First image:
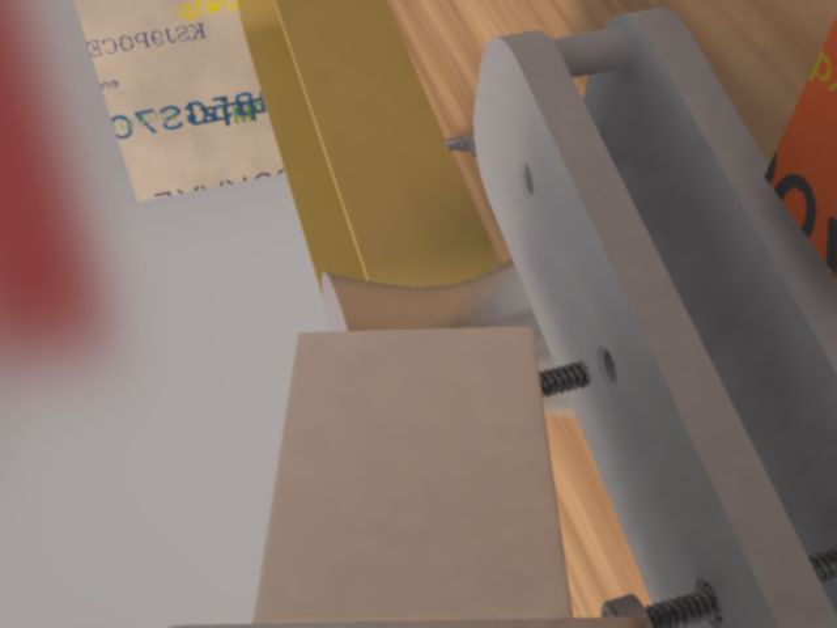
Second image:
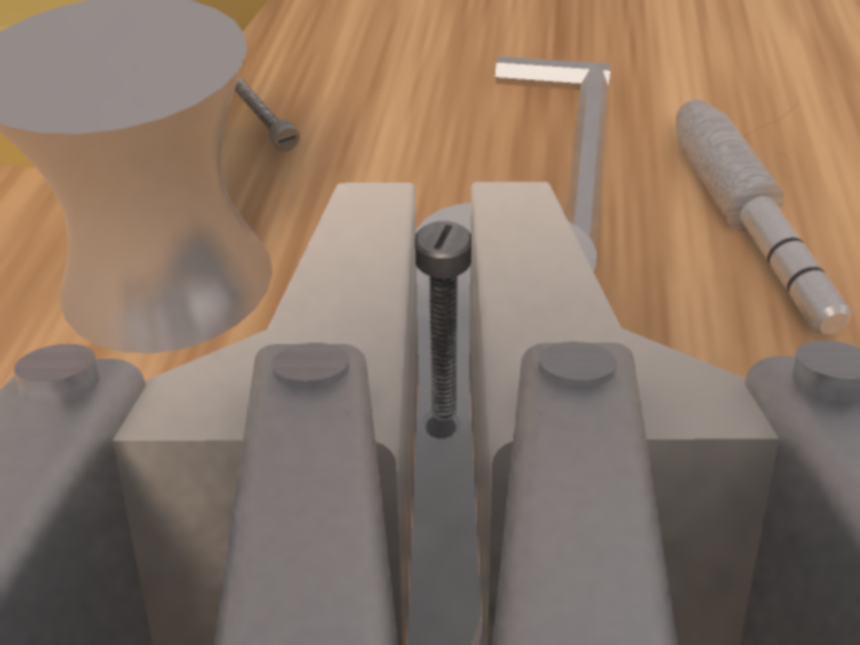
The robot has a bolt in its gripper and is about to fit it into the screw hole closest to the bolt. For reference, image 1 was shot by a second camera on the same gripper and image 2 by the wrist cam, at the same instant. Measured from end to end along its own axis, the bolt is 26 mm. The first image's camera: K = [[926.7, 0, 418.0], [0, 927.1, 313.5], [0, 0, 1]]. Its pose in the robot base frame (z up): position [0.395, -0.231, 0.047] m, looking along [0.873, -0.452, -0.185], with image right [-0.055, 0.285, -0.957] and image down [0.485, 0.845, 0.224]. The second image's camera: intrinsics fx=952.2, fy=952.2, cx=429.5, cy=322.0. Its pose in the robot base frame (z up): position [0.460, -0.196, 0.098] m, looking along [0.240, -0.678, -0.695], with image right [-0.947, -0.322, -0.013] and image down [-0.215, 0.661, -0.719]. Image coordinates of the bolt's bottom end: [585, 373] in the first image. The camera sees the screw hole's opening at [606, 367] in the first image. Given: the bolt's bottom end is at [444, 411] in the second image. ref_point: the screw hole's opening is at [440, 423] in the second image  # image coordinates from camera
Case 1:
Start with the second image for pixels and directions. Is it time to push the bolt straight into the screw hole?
Yes. It's lined up and straight, so push it straight in.
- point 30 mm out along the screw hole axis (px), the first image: [334, 436]
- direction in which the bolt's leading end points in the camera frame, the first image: [0.96, -0.22, 0.18]
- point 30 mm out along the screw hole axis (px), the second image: [439, 223]
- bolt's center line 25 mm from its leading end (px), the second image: [443, 245]
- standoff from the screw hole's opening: 0.0027 m
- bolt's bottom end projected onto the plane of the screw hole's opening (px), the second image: [444, 426]
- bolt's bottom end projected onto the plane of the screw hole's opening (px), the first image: [608, 367]
